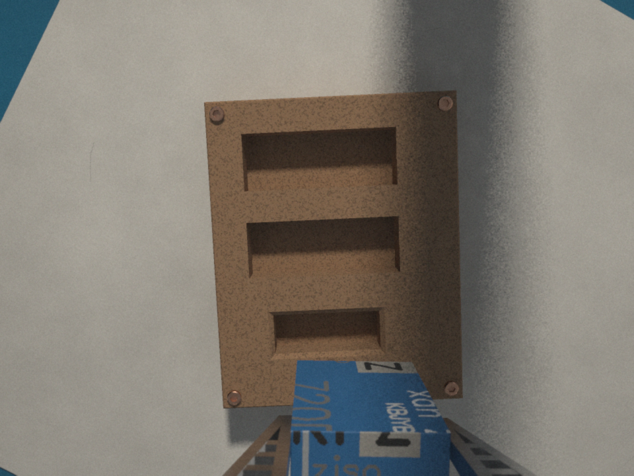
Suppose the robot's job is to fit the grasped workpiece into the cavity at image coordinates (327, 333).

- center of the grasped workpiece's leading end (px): (354, 379)
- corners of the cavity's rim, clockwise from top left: (272, 316), (379, 311), (381, 350), (274, 355)
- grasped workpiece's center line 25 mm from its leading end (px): (359, 403)
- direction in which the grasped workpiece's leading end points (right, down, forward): [0.00, -0.09, 1.00]
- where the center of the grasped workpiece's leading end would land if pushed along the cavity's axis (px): (349, 355)
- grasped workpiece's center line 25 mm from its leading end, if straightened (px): (359, 403)

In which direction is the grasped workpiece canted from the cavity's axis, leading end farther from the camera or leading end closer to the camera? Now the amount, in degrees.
0°

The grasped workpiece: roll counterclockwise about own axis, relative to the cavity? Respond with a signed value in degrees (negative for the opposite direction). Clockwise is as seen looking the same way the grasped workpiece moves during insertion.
-3

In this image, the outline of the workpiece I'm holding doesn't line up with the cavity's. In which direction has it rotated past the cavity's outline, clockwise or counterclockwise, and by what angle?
Clockwise, 3°.

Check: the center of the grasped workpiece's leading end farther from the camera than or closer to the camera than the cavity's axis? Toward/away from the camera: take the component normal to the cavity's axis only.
farther

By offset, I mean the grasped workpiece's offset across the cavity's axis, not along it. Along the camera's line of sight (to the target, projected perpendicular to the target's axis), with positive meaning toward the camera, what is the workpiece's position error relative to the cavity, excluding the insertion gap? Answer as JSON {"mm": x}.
{"mm": -11}
